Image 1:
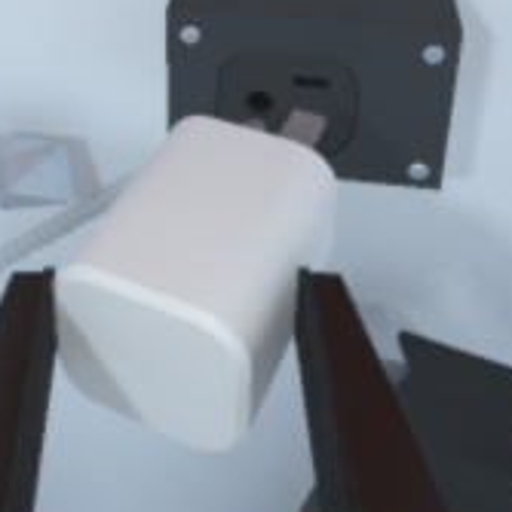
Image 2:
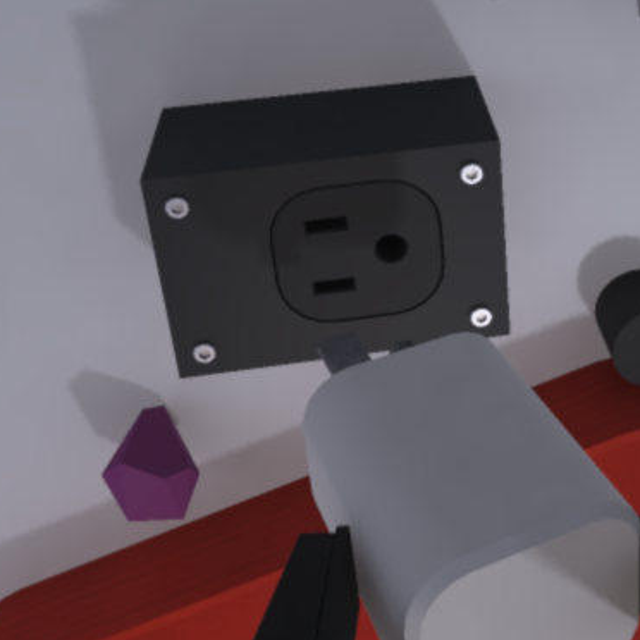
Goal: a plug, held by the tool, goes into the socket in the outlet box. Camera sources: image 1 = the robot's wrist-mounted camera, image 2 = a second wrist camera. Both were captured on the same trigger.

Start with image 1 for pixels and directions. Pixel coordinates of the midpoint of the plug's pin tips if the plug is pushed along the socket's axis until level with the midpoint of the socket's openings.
(288, 74)
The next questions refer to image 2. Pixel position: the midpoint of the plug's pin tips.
(367, 361)
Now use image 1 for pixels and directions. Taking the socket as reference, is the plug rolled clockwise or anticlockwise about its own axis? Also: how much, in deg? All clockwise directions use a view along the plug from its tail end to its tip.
0°
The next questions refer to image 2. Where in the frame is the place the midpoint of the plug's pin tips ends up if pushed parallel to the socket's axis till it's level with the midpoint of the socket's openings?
(361, 290)
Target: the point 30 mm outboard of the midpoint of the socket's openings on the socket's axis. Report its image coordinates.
(367, 350)
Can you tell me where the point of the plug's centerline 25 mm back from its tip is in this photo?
(425, 452)
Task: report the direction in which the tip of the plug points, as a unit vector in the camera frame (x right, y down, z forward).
[-0.43, -0.33, 0.84]
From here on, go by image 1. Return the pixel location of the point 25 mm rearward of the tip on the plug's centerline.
(235, 214)
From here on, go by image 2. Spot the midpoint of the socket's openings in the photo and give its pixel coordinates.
(358, 252)
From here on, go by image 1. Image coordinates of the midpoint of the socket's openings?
(286, 104)
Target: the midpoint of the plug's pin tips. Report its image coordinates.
(283, 135)
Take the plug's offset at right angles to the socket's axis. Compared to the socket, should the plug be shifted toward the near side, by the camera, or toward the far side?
Toward the far side, 8.0 mm.
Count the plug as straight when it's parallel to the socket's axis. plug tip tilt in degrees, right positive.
17
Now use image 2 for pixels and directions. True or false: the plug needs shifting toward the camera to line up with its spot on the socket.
True
